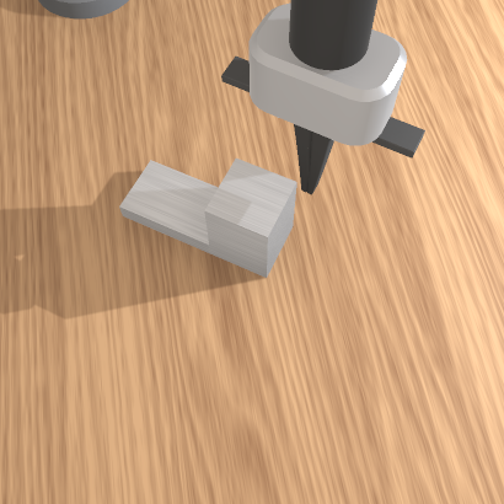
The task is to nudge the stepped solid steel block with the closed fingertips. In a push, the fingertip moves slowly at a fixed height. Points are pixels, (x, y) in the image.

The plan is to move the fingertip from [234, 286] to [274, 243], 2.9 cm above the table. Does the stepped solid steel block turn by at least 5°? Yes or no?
Yes
